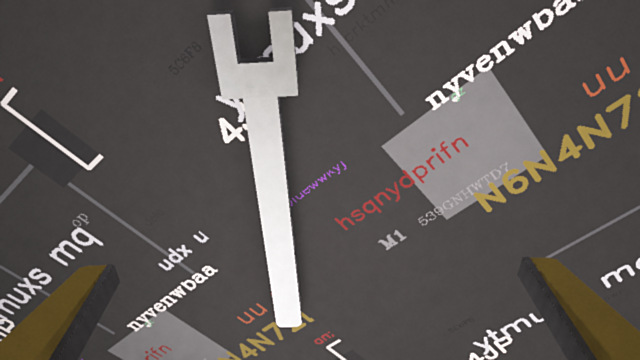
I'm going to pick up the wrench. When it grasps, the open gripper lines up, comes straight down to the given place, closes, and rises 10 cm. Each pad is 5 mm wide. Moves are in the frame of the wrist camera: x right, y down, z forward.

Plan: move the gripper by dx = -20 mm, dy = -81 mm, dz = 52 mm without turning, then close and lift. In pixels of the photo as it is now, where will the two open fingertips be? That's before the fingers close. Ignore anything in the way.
(132, 3) and (389, 0)

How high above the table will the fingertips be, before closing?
7 mm

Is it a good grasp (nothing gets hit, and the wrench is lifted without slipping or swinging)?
No.
